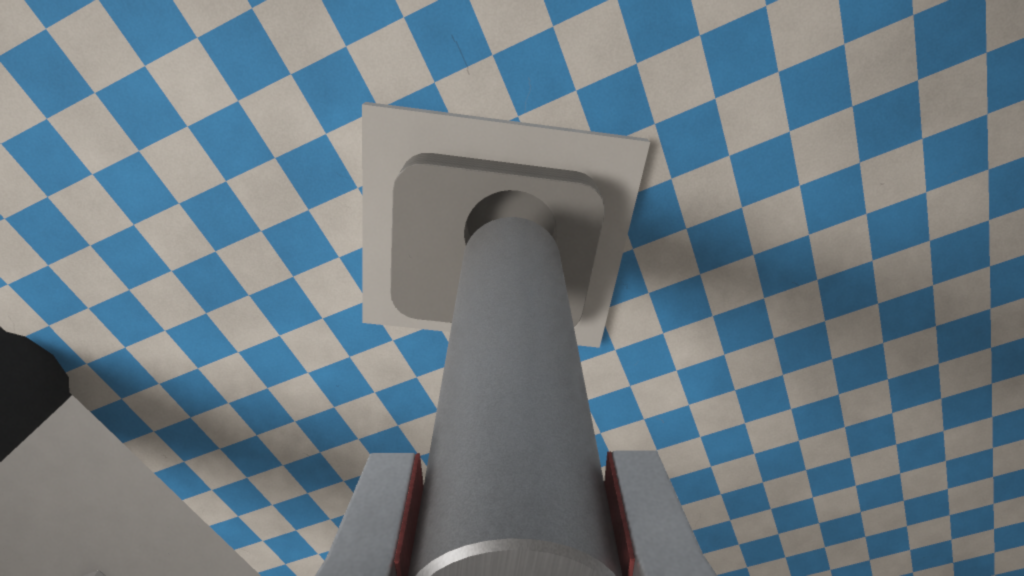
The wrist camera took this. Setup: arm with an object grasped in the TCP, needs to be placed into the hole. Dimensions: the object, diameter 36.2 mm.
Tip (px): [511, 262]
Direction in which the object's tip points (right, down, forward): [0.00, -0.48, 0.88]
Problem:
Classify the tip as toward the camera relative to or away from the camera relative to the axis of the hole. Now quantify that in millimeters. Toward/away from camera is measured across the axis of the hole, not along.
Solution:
3 mm away
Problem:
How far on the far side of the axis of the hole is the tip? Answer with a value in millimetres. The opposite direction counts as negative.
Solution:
3
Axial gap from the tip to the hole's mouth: 20 mm
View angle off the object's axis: 26°
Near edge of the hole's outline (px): [510, 190]
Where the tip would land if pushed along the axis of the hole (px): [511, 241]
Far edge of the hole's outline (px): [511, 277]
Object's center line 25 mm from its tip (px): [512, 295]
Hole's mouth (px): [511, 235]
